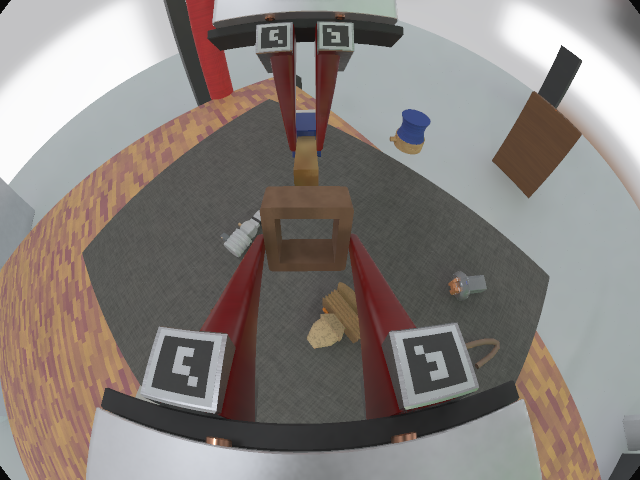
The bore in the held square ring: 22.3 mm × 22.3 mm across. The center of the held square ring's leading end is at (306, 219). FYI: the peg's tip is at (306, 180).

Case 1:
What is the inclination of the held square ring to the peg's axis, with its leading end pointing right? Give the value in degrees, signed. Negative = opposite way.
0
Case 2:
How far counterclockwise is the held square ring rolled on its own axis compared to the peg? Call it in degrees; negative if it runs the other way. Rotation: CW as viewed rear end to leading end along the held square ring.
-1
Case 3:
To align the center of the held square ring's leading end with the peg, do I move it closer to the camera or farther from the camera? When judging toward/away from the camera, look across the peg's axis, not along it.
closer
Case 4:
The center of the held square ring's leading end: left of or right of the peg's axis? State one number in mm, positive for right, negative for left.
0
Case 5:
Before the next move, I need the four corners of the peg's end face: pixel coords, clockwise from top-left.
(293, 169), (318, 169), (318, 190), (294, 191)
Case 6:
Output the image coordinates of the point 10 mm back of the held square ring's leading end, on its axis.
(306, 234)
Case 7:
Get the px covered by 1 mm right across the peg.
2.3
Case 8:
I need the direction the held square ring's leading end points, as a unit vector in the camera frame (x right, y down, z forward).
[-0.04, -0.67, 0.74]
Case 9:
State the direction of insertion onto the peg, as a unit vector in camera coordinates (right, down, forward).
[-0.04, -0.67, 0.74]
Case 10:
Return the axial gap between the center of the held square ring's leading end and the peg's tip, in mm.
12 mm
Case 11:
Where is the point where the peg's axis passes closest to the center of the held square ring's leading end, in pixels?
(306, 194)
